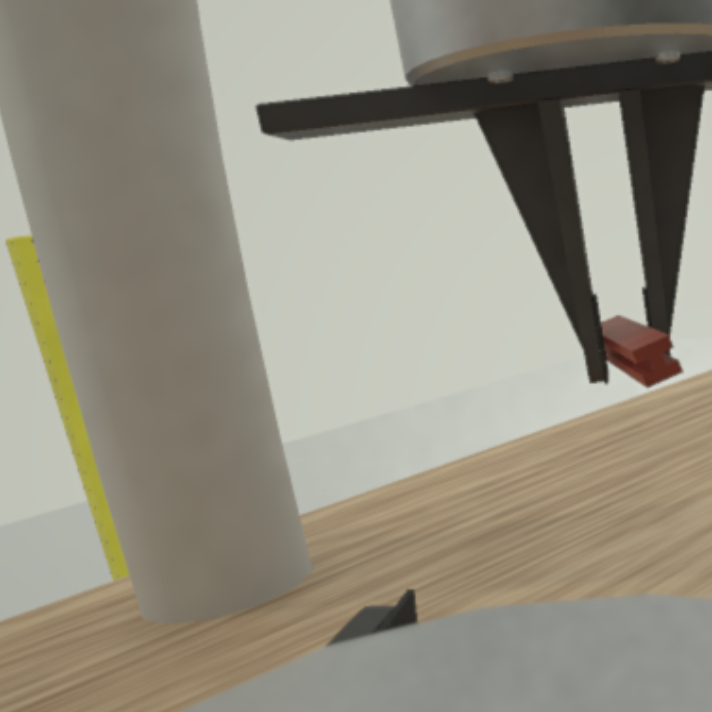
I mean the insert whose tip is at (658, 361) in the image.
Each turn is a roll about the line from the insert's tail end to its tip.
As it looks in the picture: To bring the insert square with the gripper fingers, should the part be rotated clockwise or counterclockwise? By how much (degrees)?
clockwise, 14 degrees
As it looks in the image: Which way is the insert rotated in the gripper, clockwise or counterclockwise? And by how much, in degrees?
counterclockwise, 14 degrees
